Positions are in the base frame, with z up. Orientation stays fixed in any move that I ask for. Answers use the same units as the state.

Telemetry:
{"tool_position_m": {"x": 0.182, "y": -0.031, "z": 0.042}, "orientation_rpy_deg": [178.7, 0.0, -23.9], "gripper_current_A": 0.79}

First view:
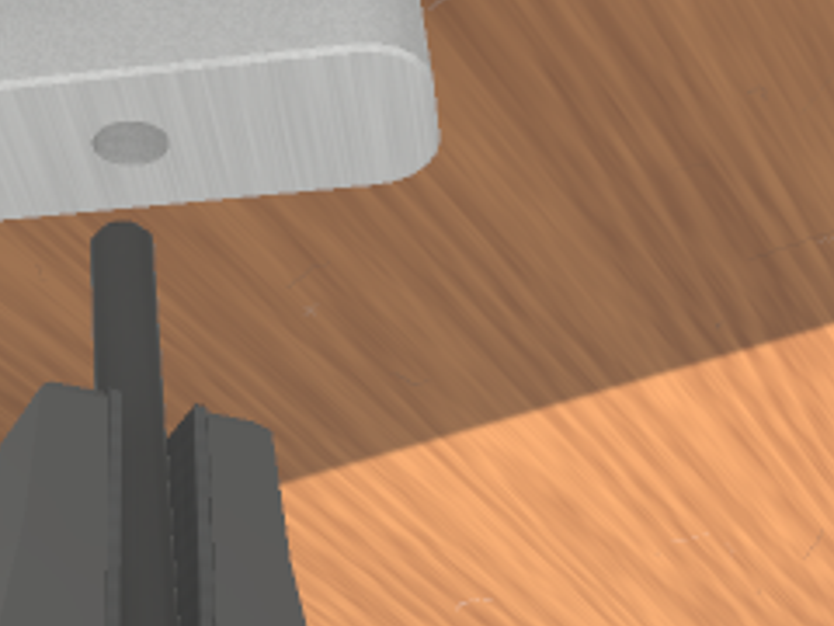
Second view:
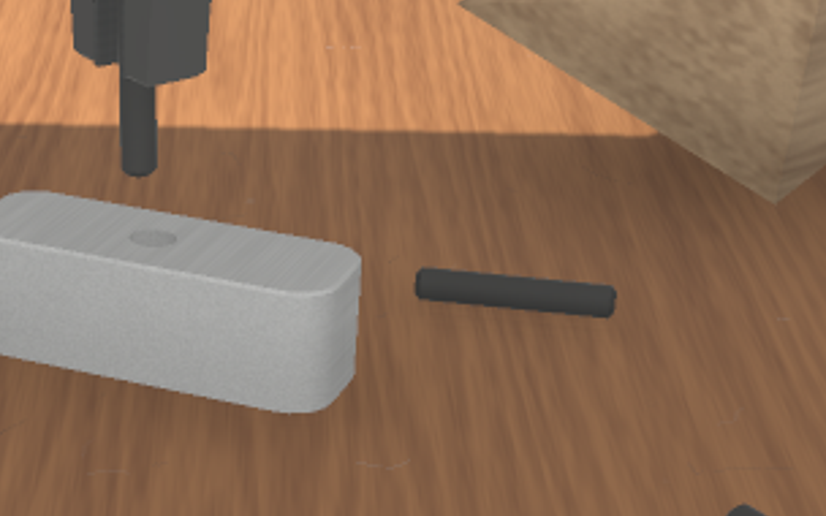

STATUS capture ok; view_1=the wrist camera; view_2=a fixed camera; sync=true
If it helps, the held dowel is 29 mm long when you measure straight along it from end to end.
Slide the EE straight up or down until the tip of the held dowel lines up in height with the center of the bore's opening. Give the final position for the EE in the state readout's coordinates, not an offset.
{"x": 0.182, "y": -0.031, "z": 0.031}
